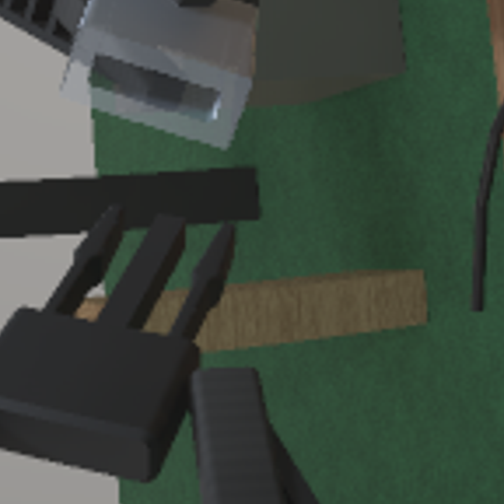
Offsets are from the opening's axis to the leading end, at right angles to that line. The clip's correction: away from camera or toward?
Toward the camera.
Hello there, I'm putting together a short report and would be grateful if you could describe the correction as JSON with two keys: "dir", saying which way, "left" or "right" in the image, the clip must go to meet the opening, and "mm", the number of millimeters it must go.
{"dir": "left", "mm": 7}
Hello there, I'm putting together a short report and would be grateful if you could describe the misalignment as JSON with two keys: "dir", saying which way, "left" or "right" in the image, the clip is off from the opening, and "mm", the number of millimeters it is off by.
{"dir": "right", "mm": 7}
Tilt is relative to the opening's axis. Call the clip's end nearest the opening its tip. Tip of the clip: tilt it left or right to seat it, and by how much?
Left by 10.8°
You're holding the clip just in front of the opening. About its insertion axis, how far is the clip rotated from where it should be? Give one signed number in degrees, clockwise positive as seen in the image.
-16.0°
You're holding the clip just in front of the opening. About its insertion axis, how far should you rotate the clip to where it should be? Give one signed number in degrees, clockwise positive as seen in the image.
+16.0°
